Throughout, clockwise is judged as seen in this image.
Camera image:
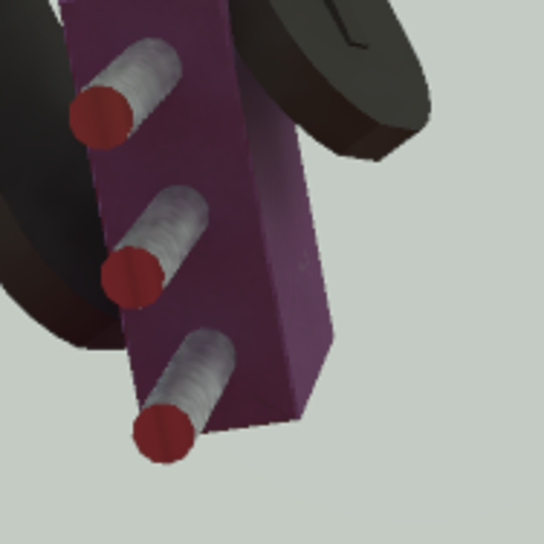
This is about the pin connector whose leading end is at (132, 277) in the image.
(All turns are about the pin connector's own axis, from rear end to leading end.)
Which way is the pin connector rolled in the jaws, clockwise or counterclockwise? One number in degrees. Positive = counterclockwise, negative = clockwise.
-29
